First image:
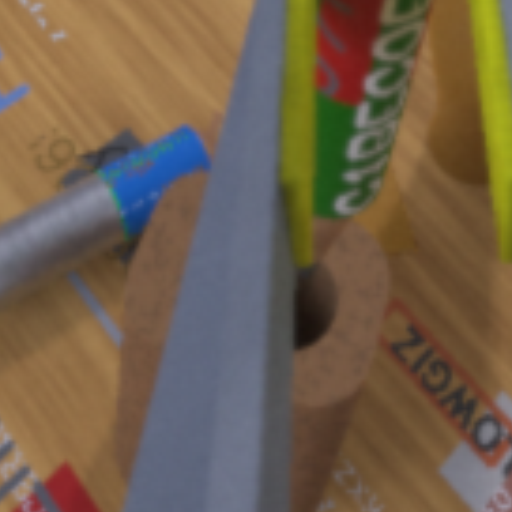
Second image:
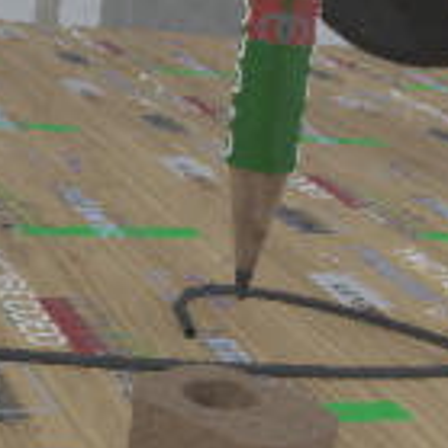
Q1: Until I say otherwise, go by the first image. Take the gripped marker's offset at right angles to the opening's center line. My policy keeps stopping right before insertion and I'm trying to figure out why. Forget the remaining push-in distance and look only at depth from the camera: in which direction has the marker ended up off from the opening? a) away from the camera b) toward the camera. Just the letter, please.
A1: b
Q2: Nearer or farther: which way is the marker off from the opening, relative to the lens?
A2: Nearer
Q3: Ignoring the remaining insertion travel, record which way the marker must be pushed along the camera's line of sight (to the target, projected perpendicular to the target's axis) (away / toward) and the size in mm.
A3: Away, 5 mm
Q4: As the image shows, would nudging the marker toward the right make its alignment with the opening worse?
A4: Yes
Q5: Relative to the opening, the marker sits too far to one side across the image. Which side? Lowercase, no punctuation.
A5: right
